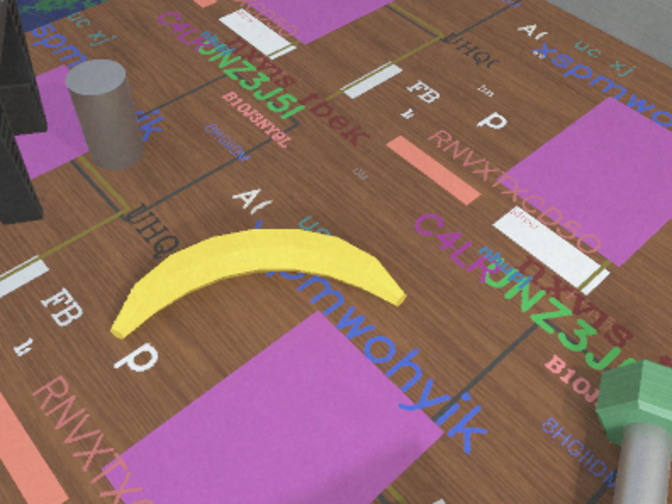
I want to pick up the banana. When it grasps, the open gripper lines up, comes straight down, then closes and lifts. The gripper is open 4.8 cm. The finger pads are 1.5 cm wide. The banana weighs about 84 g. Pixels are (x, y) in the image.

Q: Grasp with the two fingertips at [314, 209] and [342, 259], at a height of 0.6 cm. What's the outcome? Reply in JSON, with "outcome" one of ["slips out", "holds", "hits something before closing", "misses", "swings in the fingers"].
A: {"outcome": "hits something before closing"}
